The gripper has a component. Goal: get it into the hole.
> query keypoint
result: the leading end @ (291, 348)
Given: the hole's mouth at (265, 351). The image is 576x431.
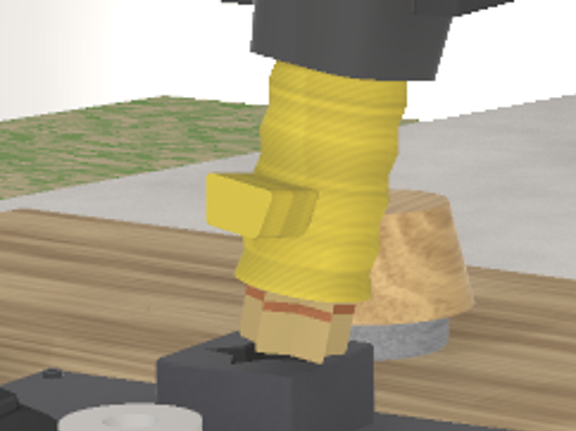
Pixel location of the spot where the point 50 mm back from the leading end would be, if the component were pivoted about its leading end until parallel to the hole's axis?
(285, 42)
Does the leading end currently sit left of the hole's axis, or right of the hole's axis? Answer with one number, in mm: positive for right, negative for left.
4.3
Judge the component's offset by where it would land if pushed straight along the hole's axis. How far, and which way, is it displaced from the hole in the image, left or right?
4.3 mm right
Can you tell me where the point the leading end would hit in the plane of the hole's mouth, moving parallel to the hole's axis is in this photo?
(291, 367)
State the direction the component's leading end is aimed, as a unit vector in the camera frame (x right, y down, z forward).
[-0.17, 0.94, 0.29]
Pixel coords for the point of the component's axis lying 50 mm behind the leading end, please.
(346, 47)
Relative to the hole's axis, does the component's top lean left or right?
right
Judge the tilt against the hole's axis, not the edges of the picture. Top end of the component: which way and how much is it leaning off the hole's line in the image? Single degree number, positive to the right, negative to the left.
11.3°
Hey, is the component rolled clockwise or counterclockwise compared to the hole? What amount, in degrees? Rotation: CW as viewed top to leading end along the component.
clockwise, 6.7°
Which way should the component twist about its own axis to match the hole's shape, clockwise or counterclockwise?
counterclockwise
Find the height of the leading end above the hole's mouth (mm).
3.2 mm
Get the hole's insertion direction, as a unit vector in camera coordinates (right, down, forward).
[0.03, 0.95, 0.30]
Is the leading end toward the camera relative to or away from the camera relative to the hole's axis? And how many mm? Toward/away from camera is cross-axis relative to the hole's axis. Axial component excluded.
toward, 12.7 mm
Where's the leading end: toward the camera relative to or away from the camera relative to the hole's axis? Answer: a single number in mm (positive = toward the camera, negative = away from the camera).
12.7
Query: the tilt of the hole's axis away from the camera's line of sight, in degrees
77.2°
